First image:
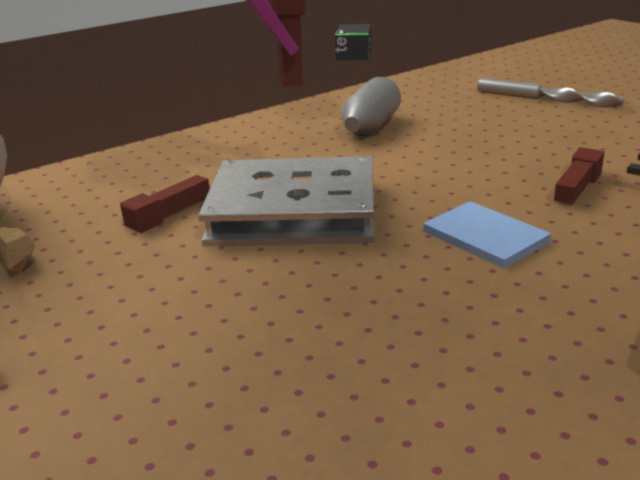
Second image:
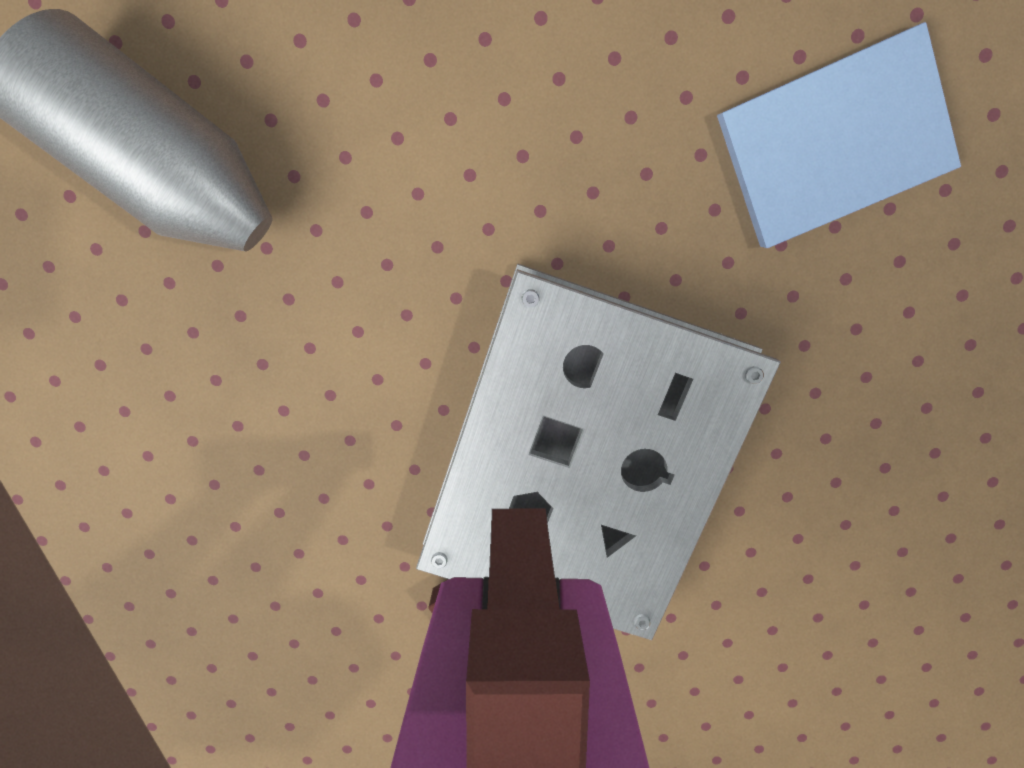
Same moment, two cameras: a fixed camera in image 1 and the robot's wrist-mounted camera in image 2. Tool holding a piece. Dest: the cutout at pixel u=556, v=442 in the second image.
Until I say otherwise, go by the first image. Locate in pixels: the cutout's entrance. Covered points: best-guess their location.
[301, 174]
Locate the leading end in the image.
[291, 83]
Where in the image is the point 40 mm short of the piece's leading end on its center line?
[288, 7]
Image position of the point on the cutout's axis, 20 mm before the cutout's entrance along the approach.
[299, 141]
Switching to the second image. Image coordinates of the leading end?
[518, 532]
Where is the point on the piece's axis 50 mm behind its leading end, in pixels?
[526, 714]
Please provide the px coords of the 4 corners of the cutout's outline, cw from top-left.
[543, 417], [583, 429], [568, 466], [530, 454]
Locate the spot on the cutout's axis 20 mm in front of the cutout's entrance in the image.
[560, 471]
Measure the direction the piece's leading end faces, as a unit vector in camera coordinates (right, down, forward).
[-0.02, -0.24, 0.97]
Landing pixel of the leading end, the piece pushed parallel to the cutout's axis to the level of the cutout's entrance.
[519, 442]
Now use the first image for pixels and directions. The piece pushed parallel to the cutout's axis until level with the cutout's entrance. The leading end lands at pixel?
[297, 168]
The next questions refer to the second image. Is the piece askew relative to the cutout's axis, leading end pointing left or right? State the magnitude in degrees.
Left, 2°
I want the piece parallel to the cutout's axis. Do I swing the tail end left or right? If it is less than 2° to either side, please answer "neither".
neither
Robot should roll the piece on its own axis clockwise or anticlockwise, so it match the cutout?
clockwise
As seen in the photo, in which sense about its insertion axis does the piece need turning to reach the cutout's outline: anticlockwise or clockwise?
clockwise
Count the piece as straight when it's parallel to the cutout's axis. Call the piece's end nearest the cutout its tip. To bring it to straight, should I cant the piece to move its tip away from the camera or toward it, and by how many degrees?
Tip toward the camera, 2°
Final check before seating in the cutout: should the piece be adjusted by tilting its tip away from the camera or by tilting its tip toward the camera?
It should be adjusted by tilting its tip 2° toward the camera.
